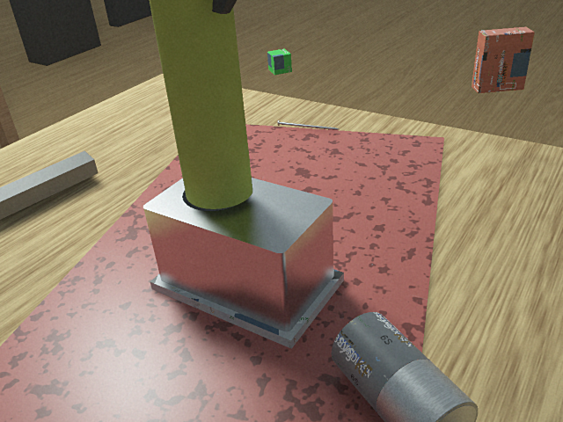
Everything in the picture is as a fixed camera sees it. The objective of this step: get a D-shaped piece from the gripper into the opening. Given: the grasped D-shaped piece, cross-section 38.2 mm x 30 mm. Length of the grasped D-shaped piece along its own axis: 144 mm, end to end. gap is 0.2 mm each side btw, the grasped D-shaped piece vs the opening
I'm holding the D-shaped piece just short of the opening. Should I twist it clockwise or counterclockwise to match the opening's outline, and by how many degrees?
Counterclockwise, 15 degrees.
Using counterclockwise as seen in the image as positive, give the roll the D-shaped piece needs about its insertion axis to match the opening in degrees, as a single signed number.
15
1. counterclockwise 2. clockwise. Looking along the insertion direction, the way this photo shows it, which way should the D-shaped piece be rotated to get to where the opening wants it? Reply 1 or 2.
1
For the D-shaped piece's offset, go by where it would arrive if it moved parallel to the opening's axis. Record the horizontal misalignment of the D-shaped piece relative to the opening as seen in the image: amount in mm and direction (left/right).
2 mm right
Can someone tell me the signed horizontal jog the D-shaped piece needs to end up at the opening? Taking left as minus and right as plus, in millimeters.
-2 mm
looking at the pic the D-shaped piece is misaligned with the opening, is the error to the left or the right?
to the right
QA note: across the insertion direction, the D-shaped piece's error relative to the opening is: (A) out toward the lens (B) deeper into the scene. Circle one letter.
A
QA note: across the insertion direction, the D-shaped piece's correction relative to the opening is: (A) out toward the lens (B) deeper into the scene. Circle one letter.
B
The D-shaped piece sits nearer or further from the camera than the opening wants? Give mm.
Nearer, 3 mm.
